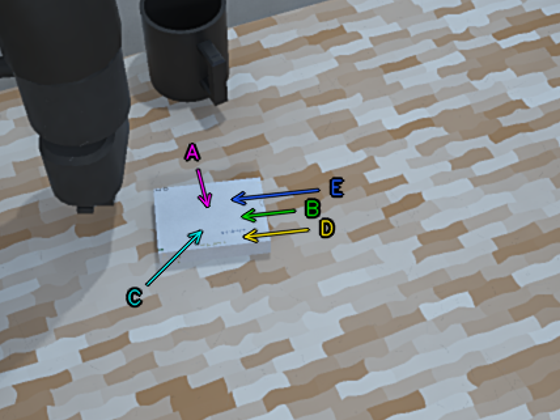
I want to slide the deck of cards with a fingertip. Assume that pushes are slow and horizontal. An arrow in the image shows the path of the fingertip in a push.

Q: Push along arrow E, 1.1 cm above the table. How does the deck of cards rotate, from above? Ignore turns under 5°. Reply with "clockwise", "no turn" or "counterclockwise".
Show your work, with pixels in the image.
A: The push goes from (318, 190) to (233, 199).
In the image, it goes mostly left.
The center of mass is at (211, 220).
The push's line passes above the center of mass.
Pushing left, above the center of mass, turns it counterclockwise.
Answer: counterclockwise
